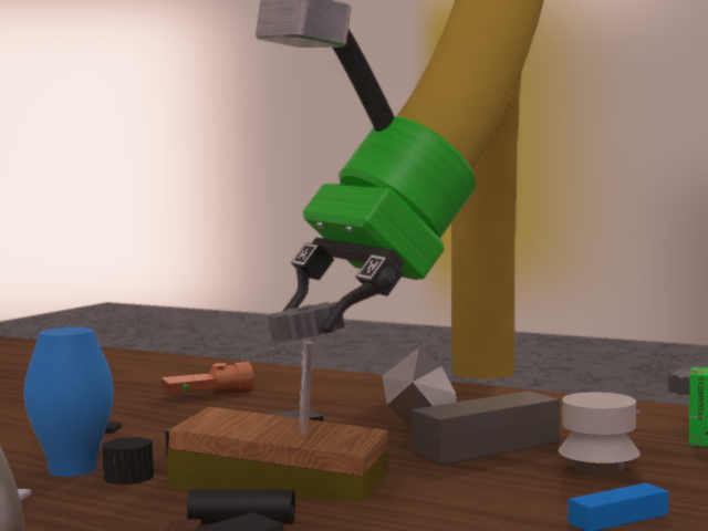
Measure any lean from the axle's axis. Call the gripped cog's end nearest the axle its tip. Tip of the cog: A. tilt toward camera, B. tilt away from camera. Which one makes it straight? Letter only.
B

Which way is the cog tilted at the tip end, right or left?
Right

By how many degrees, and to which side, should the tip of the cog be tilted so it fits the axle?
14° to the left

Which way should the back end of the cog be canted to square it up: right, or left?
It should be canted right.

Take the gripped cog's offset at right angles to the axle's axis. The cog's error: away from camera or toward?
Toward the camera.

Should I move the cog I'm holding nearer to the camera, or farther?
I should move it farther.

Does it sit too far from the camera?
No.
